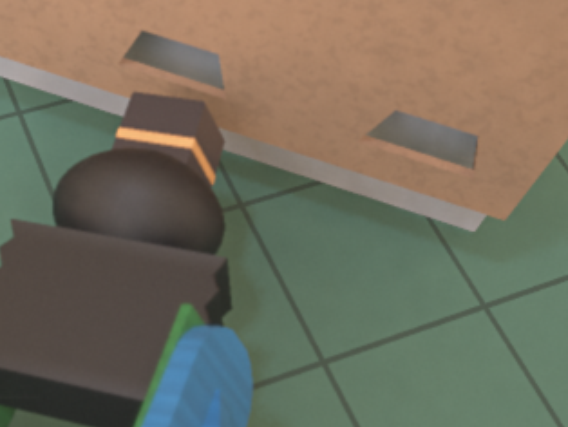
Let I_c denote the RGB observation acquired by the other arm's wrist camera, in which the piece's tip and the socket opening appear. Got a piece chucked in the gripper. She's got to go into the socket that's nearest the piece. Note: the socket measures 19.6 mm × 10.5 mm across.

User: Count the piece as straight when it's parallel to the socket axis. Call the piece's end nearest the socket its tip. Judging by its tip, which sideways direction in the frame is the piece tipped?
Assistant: Left
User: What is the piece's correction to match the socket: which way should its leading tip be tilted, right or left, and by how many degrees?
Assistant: Right, 2 degrees
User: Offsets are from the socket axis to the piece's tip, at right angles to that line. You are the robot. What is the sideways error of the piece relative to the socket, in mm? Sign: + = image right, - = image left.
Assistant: +2.5 mm
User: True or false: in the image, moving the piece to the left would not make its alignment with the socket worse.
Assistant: True
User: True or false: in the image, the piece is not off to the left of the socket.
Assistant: True
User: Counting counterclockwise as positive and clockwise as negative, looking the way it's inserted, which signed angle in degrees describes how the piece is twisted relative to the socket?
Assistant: 13°
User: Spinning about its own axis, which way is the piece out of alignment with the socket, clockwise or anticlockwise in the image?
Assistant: It's out anticlockwise.
